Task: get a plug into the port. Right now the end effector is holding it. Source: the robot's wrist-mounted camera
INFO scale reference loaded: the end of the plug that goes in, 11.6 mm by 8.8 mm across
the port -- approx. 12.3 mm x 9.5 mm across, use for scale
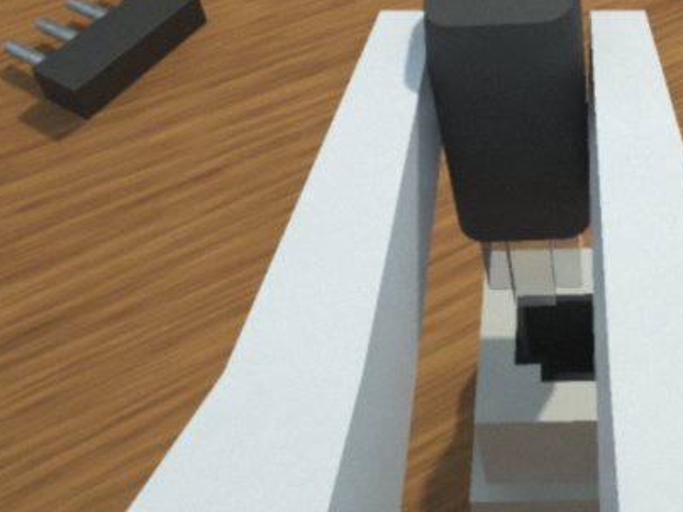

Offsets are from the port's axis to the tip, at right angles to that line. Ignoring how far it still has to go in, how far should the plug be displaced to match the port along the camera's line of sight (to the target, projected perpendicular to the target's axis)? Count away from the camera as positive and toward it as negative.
-2.8 mm
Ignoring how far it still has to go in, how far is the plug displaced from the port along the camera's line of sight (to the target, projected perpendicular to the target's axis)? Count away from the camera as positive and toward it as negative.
+2.8 mm
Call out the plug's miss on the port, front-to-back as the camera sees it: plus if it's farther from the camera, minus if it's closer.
+2.8 mm
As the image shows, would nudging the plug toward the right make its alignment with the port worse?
No
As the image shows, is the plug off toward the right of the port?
No
